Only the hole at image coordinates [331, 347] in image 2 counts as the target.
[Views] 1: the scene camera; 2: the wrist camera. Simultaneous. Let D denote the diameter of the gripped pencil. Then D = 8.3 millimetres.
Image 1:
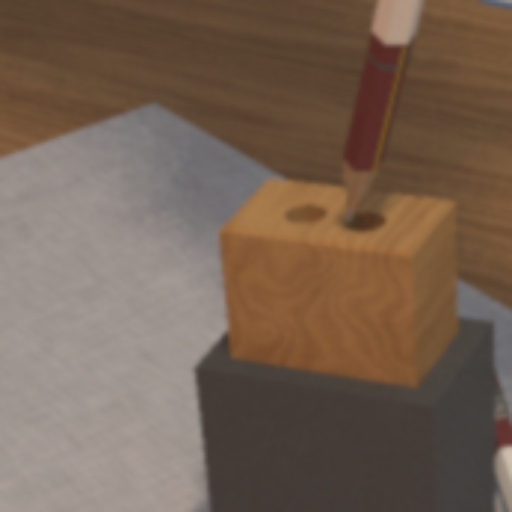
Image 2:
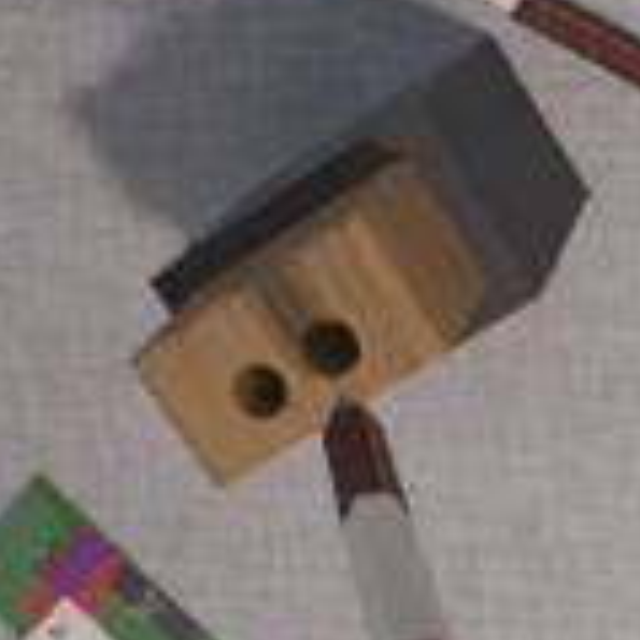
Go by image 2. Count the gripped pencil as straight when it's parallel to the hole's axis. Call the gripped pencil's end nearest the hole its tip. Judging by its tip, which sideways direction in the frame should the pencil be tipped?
Right
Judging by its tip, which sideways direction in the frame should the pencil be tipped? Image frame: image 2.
Right
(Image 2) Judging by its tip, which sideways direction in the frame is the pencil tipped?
Left
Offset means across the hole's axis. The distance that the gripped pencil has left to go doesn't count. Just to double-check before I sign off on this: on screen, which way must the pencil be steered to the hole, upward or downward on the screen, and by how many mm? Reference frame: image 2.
Upward, 5.5 mm
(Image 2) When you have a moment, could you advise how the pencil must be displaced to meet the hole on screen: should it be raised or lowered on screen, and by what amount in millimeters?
Raised, 5.5 mm
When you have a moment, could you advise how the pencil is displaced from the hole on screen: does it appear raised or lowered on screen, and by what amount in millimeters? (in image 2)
Lowered, 5.5 mm
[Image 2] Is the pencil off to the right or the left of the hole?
It's off to the right.
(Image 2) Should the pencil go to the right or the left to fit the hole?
It should go to the left.
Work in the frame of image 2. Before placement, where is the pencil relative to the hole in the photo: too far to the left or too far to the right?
It's too far to the right.
